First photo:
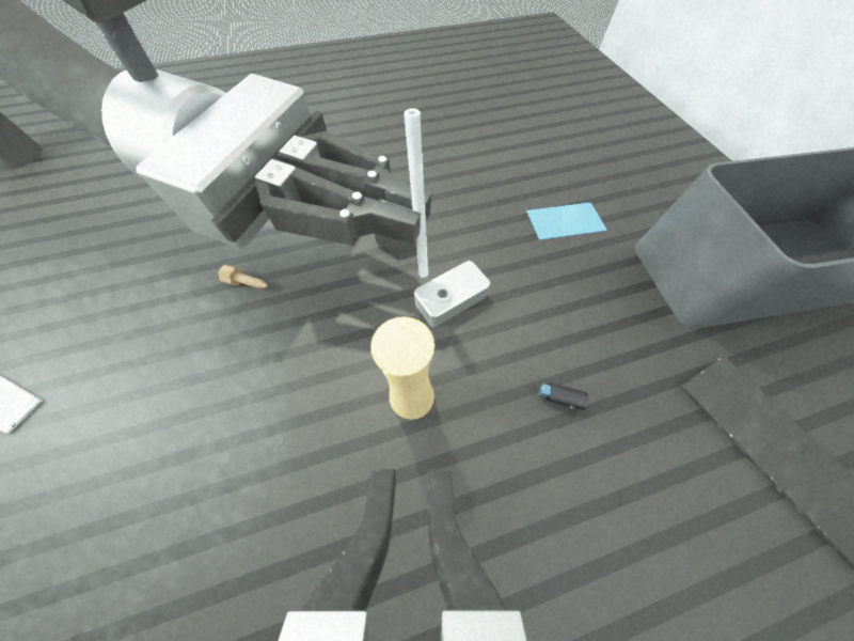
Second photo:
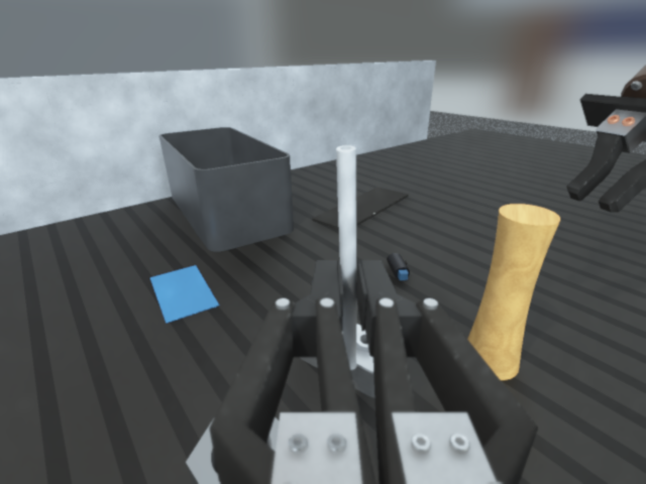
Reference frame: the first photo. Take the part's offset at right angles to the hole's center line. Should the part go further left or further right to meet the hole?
right
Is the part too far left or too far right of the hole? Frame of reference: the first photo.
left
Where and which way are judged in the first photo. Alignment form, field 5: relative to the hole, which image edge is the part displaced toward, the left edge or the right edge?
Left edge
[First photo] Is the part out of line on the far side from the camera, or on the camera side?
On the far side from the camera, 16.7 mm.
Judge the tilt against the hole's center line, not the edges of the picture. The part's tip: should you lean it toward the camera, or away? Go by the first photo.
away
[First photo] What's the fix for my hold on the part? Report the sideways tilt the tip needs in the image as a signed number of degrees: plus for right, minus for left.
-3°
